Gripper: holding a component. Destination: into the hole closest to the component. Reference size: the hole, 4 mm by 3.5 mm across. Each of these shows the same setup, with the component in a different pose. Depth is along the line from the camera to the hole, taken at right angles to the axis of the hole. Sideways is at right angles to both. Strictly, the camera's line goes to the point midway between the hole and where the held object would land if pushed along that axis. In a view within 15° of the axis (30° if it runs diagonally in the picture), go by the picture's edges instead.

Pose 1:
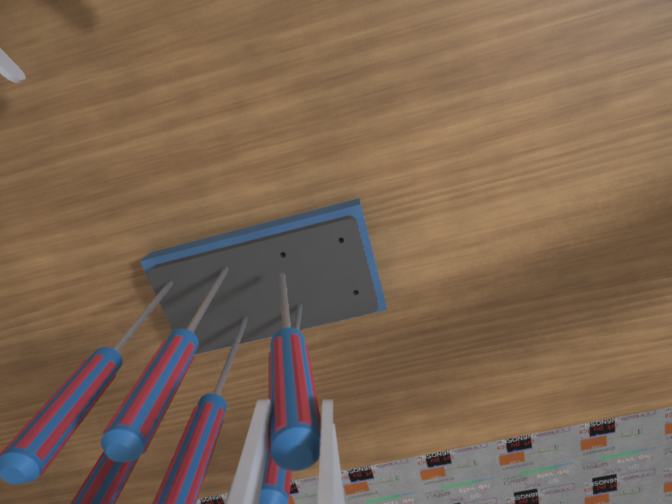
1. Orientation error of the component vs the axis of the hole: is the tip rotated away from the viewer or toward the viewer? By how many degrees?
away, 8°
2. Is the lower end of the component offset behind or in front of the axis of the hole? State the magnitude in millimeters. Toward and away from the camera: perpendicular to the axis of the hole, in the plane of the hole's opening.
behind, 4.7 mm
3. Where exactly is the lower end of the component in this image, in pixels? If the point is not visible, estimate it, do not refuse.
[282, 275]
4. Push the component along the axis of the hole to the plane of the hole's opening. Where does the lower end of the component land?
[285, 262]
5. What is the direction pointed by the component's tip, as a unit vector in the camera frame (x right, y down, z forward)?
[-0.15, -0.26, 0.95]

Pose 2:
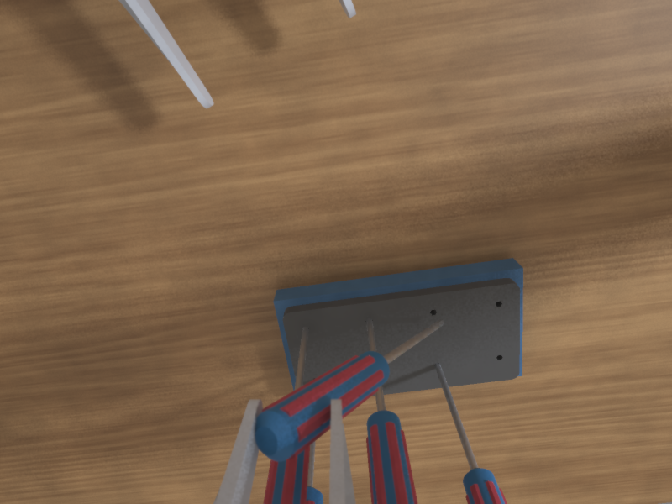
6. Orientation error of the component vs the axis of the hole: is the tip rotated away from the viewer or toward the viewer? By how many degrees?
away, 28°
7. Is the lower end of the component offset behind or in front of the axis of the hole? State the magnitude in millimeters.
behind, 1.2 mm
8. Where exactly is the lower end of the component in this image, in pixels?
[441, 322]
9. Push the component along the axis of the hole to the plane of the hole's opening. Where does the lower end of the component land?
[437, 312]
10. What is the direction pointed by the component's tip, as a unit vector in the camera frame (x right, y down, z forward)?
[0.51, -0.07, 0.86]

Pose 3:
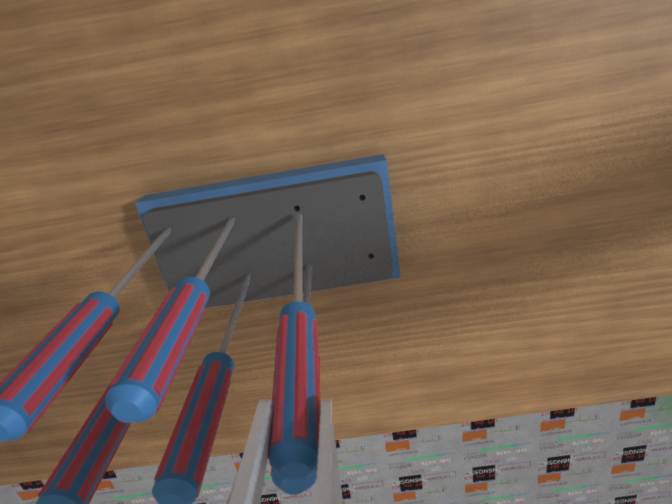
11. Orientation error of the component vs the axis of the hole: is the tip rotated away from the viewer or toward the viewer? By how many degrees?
toward, 6°
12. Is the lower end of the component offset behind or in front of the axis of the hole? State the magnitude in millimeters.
behind, 2.1 mm
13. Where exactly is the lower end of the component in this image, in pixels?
[299, 215]
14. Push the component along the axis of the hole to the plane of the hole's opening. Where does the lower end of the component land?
[299, 212]
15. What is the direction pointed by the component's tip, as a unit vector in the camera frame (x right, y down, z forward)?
[-0.06, -0.52, 0.85]

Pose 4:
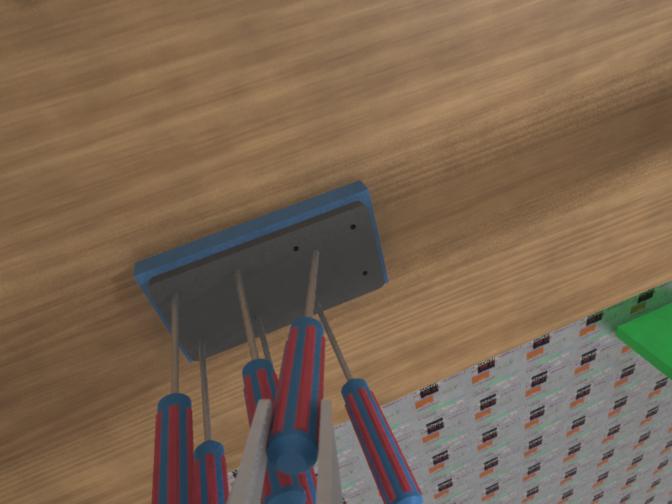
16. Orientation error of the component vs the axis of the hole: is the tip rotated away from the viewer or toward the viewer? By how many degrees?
away, 16°
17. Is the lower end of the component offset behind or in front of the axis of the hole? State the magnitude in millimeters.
0.0 mm
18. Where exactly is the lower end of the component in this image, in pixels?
[316, 252]
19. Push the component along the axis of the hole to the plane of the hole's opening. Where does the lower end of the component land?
[310, 241]
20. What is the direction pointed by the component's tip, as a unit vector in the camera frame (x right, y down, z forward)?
[0.00, -0.36, 0.93]

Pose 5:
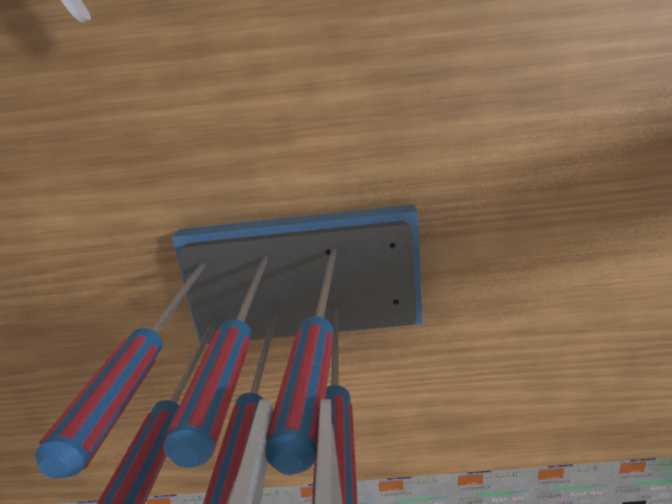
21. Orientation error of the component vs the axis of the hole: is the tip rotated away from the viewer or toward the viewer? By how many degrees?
toward, 1°
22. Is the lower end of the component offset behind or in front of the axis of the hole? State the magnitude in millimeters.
in front, 1.9 mm
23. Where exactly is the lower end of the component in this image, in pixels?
[333, 251]
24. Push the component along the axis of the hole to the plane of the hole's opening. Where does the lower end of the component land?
[333, 249]
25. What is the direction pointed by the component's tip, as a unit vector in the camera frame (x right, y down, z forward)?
[0.07, -0.37, 0.93]

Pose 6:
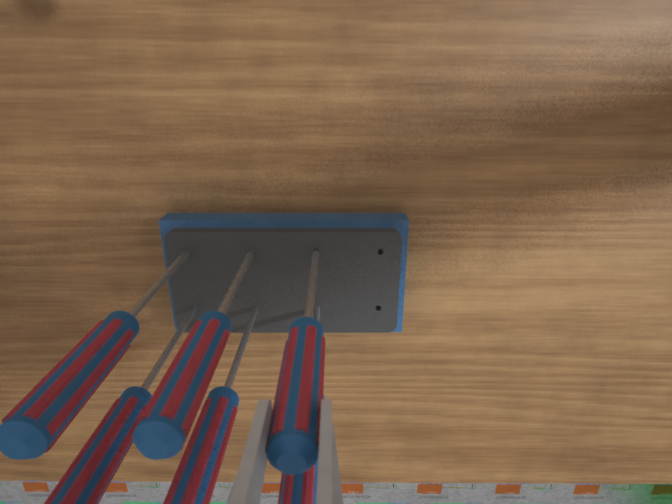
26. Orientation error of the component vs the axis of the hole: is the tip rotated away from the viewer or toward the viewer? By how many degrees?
0°
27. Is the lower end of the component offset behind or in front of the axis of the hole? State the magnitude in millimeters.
0.0 mm
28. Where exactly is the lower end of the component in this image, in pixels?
[316, 252]
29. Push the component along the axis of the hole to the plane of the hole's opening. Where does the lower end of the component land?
[316, 251]
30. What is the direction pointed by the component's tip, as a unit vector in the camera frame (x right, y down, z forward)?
[0.00, -0.36, 0.93]

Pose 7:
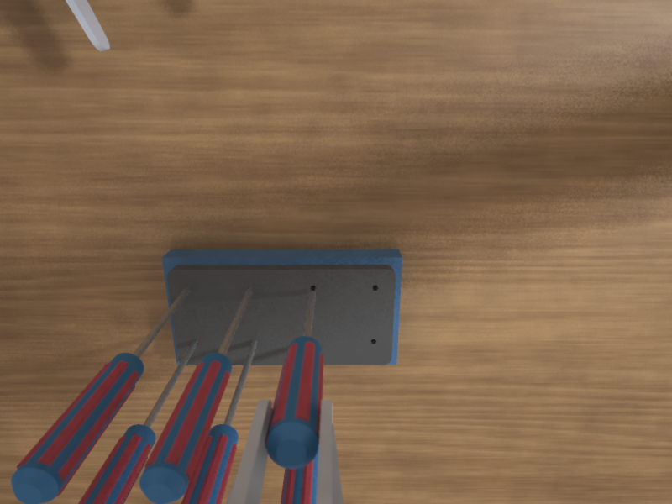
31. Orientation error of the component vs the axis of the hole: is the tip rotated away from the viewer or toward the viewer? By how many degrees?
away, 9°
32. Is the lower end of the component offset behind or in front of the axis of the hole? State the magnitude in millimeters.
behind, 1.4 mm
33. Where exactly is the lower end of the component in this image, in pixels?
[313, 293]
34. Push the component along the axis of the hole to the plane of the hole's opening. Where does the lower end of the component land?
[313, 290]
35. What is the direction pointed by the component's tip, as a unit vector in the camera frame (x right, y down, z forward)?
[-0.02, -0.18, 0.98]

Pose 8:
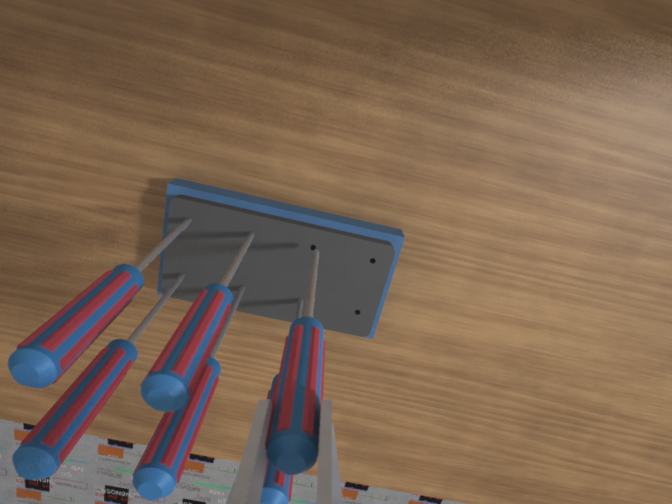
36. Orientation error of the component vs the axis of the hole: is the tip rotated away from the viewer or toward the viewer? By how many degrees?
0°
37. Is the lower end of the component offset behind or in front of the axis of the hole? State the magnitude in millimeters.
in front, 2.4 mm
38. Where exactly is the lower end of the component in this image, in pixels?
[316, 251]
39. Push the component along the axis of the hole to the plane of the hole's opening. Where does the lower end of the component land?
[317, 244]
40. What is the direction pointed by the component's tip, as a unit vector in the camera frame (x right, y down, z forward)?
[0.00, -0.37, 0.93]
